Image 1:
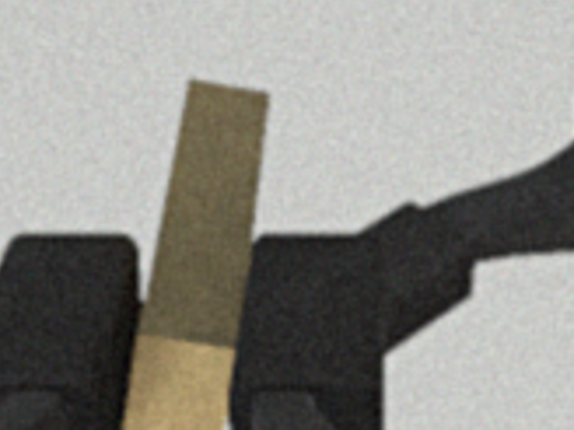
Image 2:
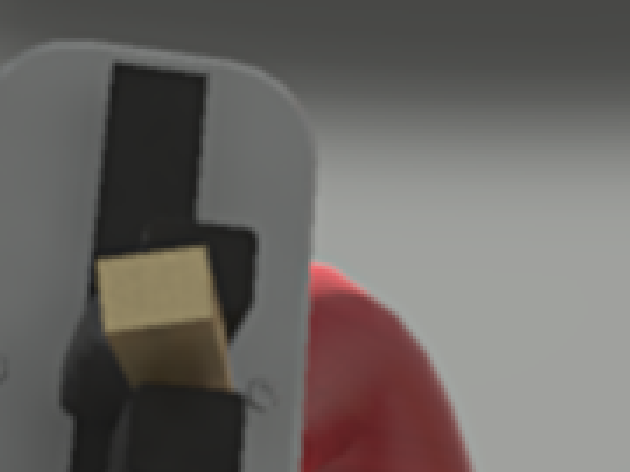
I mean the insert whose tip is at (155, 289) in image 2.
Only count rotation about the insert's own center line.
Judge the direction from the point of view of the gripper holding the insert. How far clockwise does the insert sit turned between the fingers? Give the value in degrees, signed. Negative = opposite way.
11.0

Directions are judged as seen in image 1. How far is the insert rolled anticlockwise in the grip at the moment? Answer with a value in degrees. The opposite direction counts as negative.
-11.0
